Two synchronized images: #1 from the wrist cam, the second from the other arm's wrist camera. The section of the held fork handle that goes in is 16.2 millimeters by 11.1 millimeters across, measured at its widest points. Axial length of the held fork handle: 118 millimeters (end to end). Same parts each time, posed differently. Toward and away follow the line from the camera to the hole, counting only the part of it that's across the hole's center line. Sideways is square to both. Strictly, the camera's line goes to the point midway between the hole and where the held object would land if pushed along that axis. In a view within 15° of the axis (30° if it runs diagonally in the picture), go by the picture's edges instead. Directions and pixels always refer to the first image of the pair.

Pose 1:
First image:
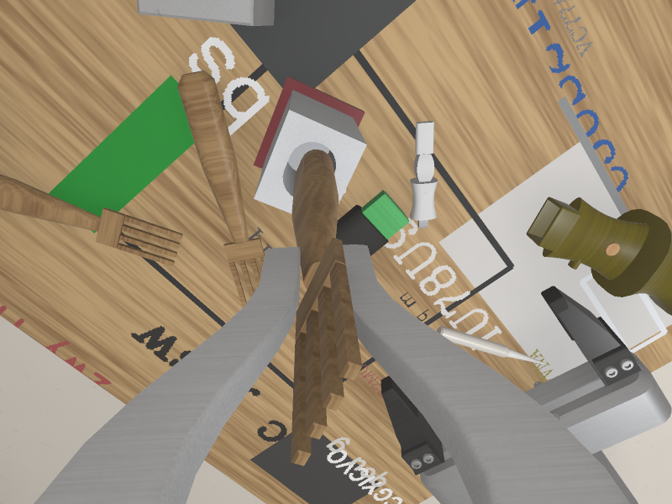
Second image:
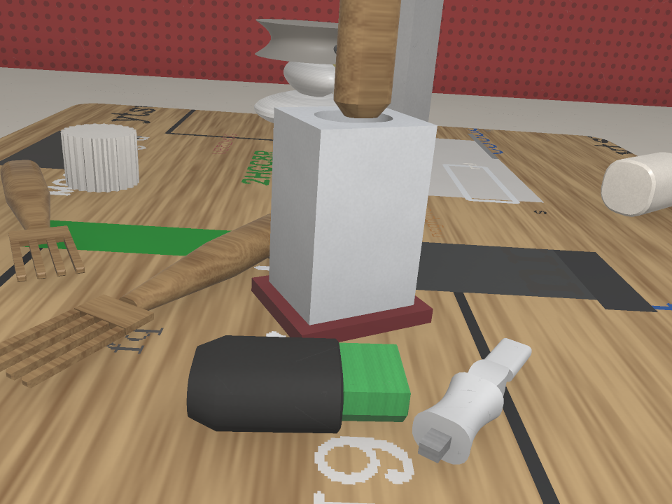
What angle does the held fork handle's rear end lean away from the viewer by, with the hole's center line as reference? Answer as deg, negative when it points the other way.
0
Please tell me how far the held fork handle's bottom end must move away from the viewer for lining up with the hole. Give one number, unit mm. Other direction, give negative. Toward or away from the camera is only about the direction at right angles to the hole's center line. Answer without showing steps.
+1.3
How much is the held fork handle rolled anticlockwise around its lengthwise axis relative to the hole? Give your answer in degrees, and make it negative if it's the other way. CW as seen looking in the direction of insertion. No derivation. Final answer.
0
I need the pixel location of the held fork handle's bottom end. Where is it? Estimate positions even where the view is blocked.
(313, 168)

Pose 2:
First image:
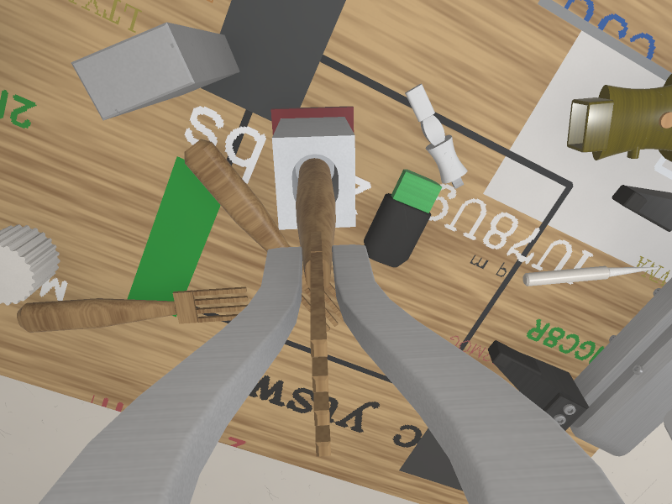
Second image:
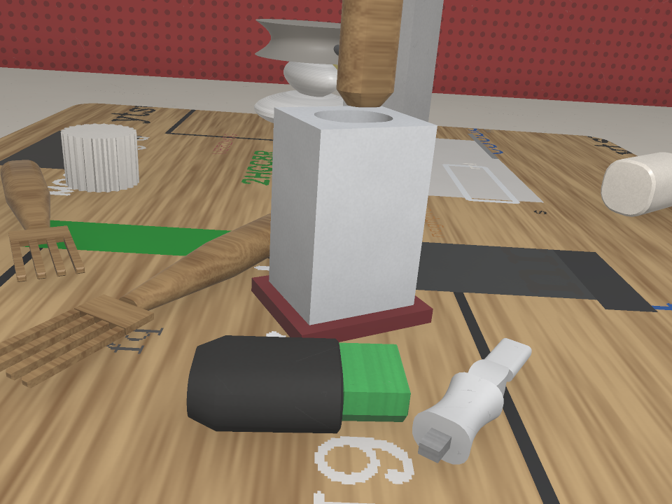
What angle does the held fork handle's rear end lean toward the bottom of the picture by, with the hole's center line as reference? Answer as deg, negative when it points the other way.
0
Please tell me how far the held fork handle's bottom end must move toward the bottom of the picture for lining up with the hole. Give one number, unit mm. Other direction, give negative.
+2.9
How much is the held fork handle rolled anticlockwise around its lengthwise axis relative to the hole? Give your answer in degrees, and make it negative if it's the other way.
0
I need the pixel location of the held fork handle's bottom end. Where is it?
(314, 178)

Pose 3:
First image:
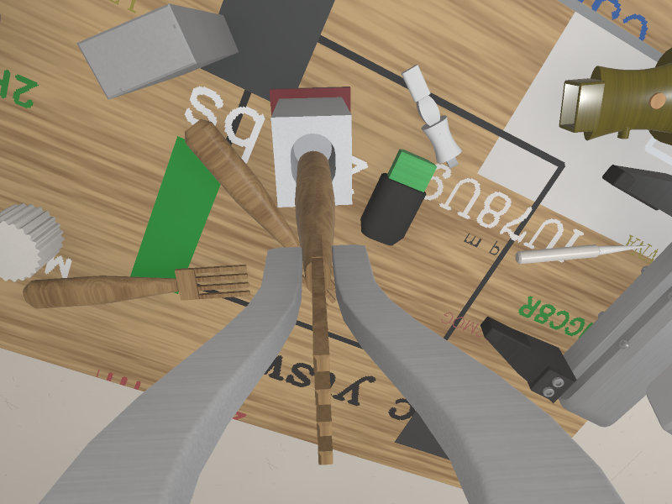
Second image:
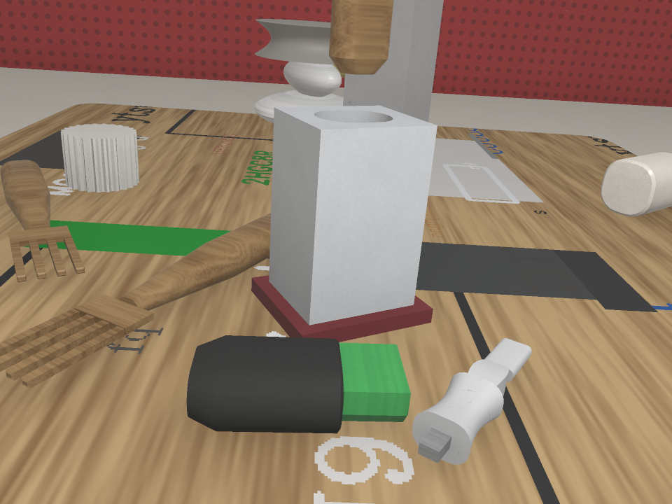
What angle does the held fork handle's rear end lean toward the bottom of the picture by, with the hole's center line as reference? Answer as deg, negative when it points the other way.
0
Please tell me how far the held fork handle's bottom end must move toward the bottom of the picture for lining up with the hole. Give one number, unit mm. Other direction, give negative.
0.0
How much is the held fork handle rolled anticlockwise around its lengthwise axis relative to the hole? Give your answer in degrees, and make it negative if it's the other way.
0
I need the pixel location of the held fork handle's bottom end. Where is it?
(313, 170)

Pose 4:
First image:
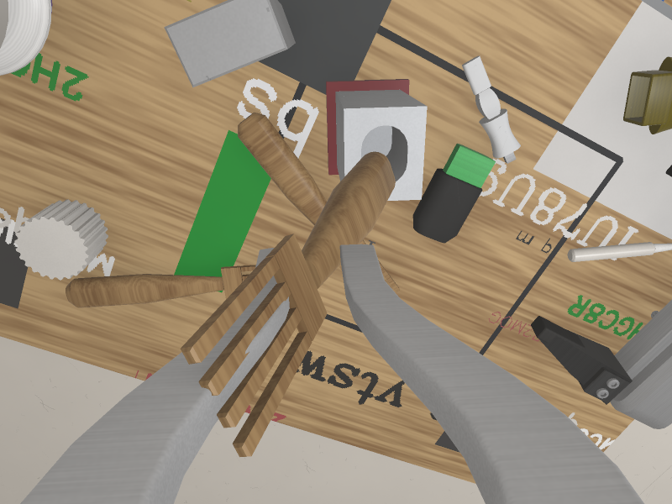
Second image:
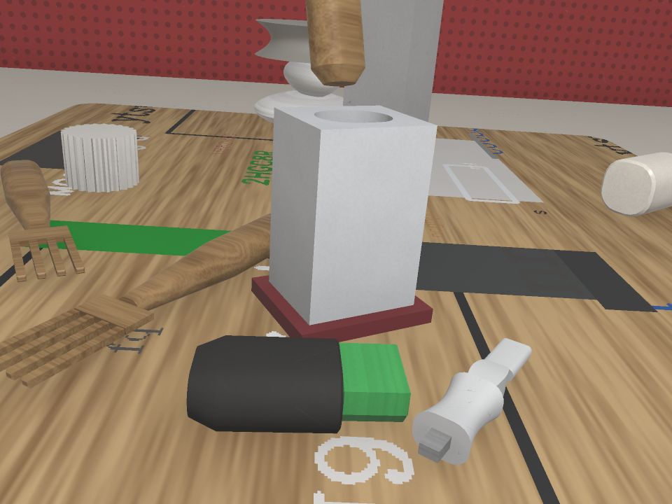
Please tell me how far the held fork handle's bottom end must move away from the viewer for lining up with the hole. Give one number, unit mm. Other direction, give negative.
-1.5
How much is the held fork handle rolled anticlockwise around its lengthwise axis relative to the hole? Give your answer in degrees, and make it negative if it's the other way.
+20
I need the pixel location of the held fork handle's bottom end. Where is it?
(379, 171)

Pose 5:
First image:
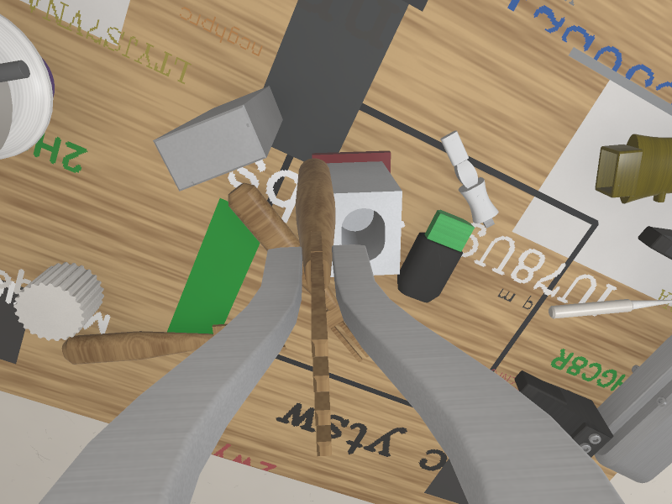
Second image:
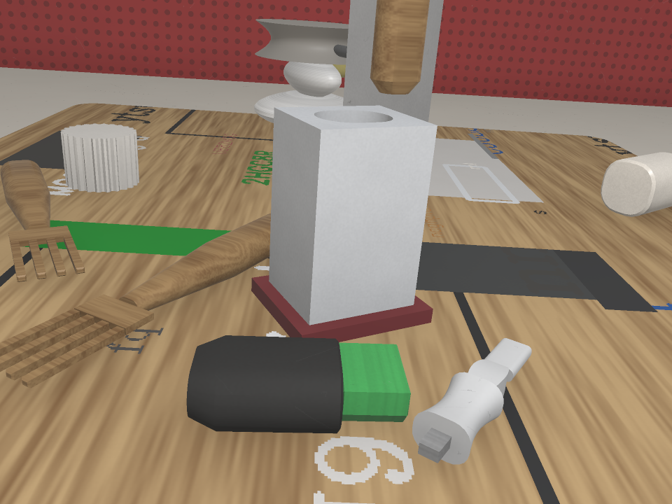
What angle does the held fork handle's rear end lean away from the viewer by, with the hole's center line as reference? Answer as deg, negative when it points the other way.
0
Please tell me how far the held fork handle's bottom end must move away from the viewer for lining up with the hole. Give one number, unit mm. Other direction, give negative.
+26.5
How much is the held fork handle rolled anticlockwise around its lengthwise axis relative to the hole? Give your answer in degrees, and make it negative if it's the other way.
0
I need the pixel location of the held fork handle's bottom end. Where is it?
(314, 178)
